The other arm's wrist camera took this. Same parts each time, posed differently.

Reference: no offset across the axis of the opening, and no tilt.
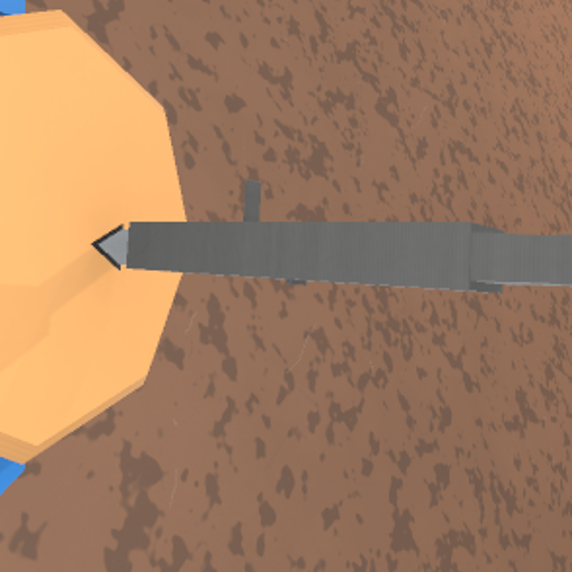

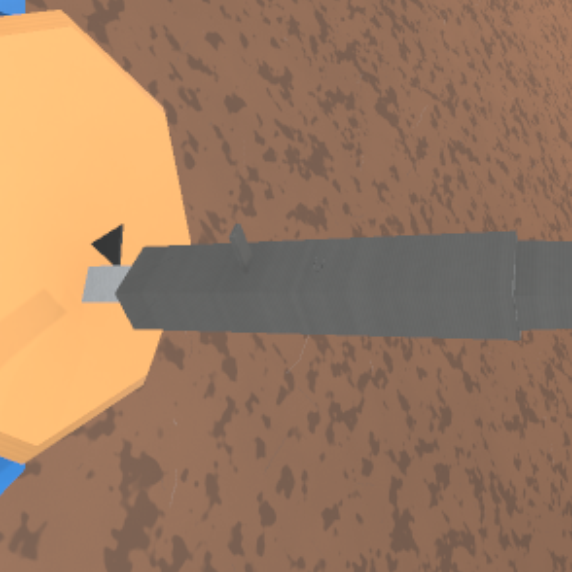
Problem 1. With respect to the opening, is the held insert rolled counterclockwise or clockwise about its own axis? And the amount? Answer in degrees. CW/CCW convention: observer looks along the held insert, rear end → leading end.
44° counterclockwise
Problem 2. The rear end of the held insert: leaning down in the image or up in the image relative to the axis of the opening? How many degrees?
4° up
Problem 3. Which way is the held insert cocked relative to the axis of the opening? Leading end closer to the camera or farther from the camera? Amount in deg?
11° closer
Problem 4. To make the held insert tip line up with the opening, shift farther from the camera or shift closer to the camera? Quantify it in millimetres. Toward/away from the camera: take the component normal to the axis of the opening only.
4.9 mm farther
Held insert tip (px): (90, 287)
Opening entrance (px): (111, 246)

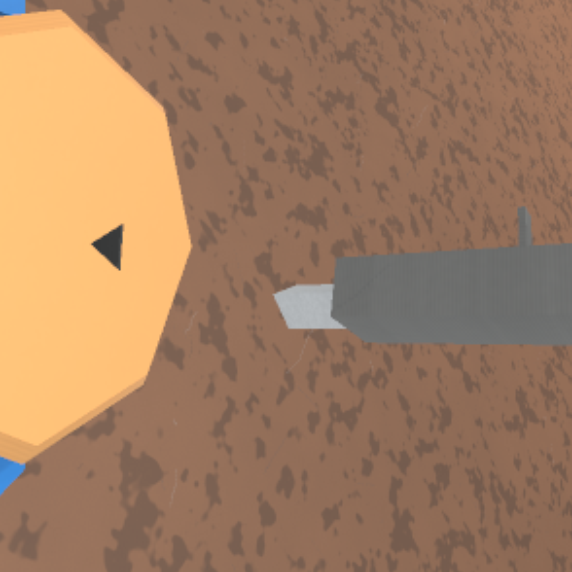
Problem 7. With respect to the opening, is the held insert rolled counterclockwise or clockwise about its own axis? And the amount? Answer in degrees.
18° clockwise
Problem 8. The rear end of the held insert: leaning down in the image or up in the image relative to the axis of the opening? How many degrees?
6° up
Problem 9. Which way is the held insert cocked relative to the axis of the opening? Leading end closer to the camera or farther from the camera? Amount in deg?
5° closer
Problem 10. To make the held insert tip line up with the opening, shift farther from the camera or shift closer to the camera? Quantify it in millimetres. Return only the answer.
2.6 mm farther
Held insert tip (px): (285, 302)
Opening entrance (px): (111, 246)

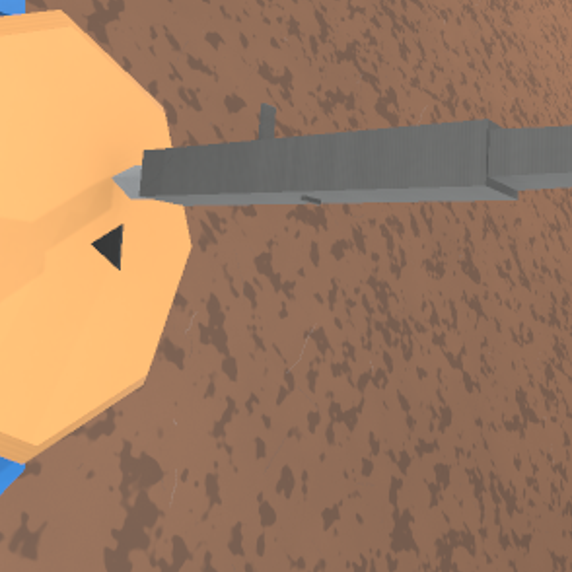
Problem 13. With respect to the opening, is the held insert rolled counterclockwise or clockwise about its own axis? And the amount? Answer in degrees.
1° clockwise
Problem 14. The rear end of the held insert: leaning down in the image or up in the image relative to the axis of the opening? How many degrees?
0°
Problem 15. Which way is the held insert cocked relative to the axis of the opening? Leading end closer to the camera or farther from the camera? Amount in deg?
0°
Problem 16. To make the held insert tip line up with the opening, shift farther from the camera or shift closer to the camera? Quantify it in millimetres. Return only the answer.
1.3 mm closer
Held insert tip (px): (124, 181)
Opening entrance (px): (111, 246)

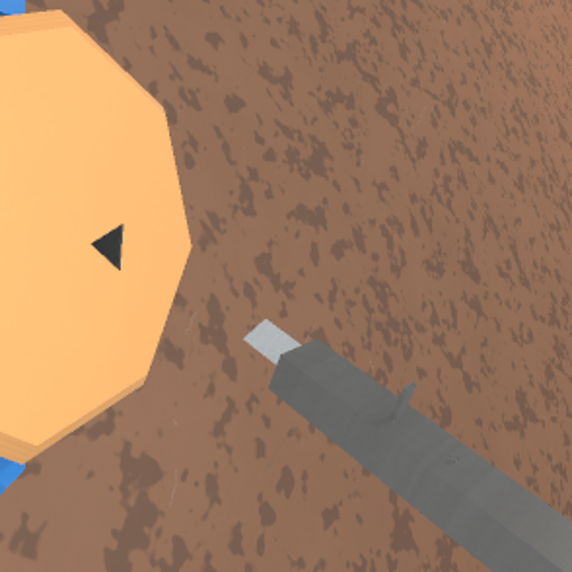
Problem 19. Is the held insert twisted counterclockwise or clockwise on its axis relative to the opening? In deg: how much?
15° counterclockwise
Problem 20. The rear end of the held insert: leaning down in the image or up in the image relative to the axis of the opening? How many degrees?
27° down
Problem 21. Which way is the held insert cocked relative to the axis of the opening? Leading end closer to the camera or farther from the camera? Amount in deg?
5° closer
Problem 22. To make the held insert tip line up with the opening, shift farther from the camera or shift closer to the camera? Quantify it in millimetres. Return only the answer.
18.7 mm closer
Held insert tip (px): (254, 334)
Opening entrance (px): (111, 246)
